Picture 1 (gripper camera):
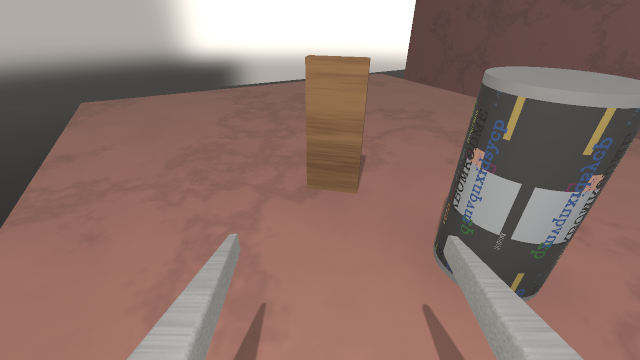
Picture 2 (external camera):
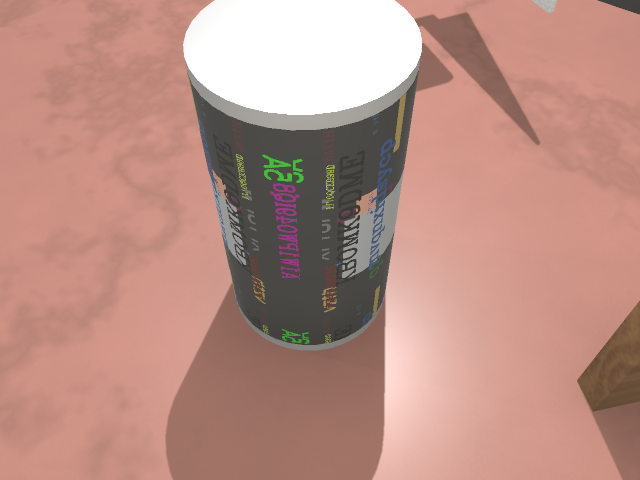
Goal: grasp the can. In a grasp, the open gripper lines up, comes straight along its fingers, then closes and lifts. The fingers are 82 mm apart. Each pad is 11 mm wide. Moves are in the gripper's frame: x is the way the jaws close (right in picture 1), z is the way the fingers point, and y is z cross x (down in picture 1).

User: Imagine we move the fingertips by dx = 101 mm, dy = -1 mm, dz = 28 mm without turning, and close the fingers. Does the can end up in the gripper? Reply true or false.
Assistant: false

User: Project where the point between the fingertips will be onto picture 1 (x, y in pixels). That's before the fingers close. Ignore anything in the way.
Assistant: (546, 203)
